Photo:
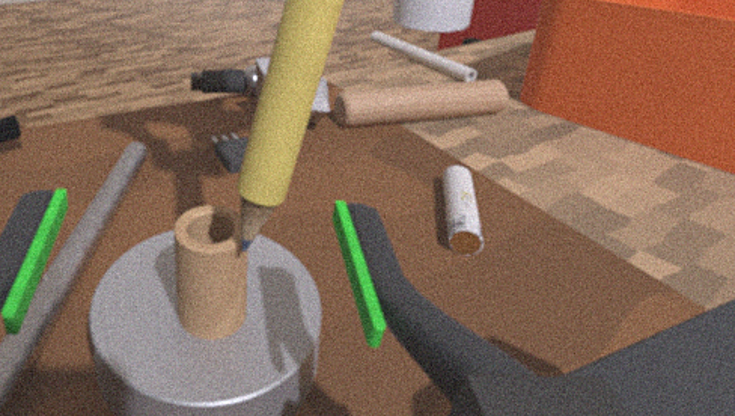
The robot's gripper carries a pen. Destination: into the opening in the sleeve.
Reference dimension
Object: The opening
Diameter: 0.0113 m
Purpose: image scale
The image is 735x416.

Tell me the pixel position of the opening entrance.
(210, 226)

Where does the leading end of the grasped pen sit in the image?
(244, 250)

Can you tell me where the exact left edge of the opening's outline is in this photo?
(186, 226)

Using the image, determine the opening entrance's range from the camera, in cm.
12.2 cm

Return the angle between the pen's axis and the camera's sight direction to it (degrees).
55°

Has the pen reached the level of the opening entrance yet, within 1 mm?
yes

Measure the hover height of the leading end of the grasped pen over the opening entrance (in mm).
0.3 mm

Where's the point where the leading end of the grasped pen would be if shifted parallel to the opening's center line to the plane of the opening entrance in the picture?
(243, 251)

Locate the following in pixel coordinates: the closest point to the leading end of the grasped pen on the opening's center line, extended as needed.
(210, 225)

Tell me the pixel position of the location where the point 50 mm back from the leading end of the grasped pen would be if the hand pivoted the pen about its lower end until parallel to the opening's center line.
(247, 28)

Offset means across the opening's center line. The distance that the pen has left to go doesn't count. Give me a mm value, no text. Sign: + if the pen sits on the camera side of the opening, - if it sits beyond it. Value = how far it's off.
8.6

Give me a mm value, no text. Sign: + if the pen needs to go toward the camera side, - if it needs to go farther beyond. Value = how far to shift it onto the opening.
-8.6

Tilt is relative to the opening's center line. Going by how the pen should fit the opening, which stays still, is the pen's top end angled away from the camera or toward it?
The top end is angled 3 degrees away from the camera.

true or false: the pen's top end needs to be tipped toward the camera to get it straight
true

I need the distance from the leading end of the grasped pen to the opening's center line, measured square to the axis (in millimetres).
11.4 mm
